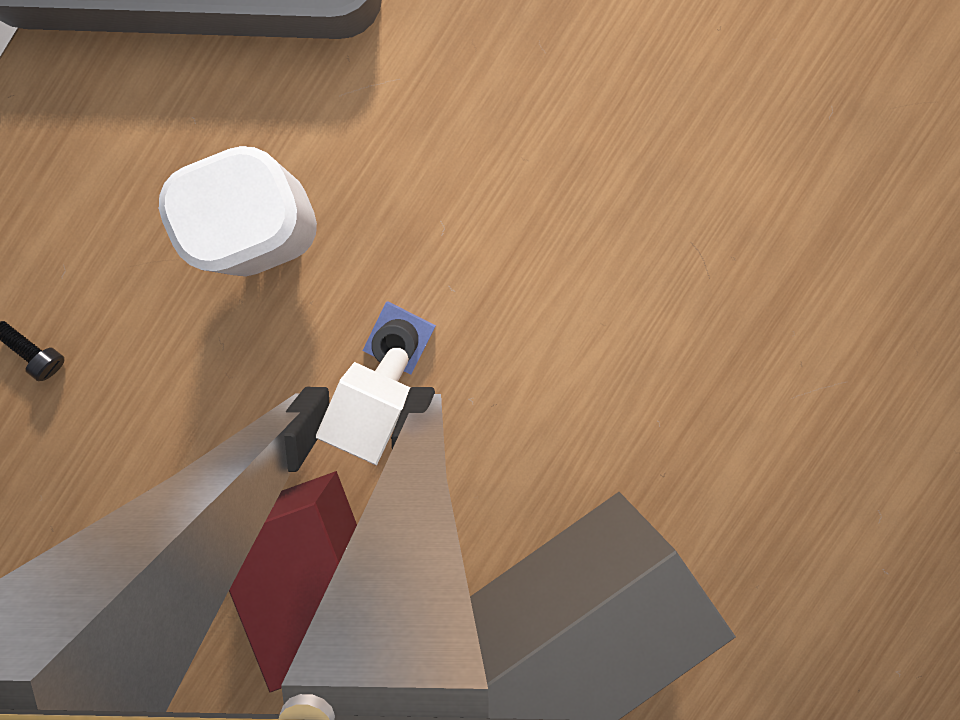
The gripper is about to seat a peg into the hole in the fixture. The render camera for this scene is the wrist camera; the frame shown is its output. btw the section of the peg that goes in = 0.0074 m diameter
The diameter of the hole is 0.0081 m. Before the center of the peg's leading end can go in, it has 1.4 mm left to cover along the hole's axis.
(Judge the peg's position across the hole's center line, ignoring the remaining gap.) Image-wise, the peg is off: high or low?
Low
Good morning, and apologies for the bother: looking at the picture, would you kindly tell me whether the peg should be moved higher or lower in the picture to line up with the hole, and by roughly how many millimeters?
Higher, by 3.6 mm
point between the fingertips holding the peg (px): (370, 403)
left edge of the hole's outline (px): (380, 346)
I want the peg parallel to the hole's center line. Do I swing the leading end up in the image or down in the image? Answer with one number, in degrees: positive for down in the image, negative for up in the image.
4
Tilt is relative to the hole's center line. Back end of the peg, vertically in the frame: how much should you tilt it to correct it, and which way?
4°, up
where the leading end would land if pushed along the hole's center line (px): (398, 357)
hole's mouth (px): (392, 346)
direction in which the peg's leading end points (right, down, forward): [0.04, -0.26, 0.96]
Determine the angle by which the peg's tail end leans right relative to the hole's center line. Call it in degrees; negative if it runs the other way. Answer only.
-2
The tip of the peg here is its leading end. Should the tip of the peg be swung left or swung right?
It should be swung left.
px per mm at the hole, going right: 3.1
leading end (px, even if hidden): (397, 357)
